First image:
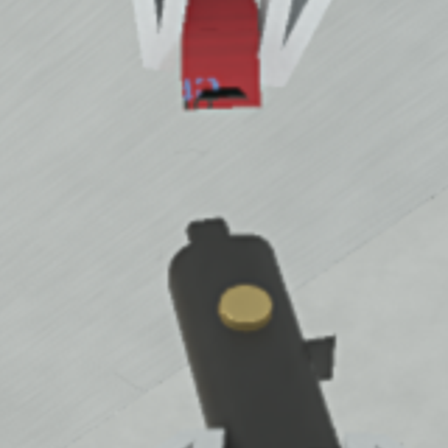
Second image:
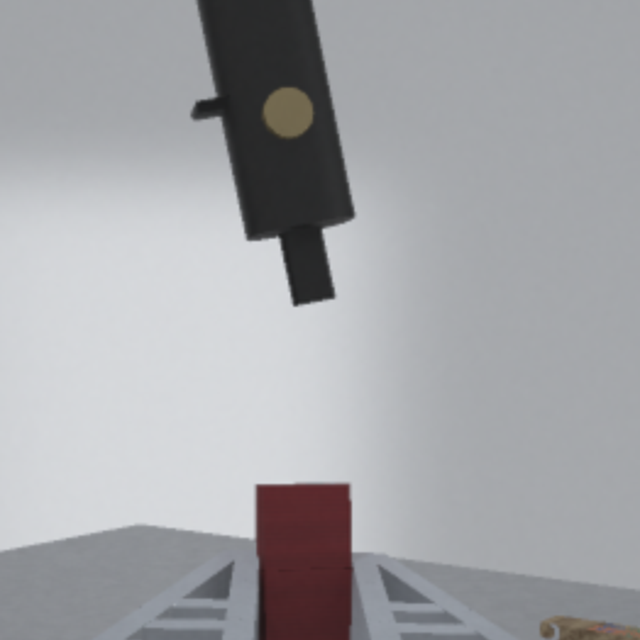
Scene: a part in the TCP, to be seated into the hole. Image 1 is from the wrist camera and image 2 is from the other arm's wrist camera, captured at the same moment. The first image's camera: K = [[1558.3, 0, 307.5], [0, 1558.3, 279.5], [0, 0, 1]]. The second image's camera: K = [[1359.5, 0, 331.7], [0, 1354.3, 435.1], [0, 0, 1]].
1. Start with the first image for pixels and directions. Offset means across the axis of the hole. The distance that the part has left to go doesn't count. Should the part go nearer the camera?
Yes
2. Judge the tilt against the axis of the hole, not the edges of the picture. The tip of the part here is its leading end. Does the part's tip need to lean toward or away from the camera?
It needs to lean toward the camera.
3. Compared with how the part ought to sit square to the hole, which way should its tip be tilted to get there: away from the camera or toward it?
Toward it
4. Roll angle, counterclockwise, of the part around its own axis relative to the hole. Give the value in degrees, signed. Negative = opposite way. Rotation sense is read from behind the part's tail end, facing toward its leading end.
-3
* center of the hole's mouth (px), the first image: [221, 93]
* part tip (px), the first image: [206, 221]
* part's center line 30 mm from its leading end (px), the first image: [258, 391]
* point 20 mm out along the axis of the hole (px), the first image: [224, 194]
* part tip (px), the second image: [315, 302]
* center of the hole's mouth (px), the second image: [302, 483]
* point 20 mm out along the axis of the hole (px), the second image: [299, 325]
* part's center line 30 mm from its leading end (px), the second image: [267, 68]
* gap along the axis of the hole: 23 mm
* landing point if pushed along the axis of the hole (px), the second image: [318, 483]
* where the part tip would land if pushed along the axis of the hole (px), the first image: [204, 103]
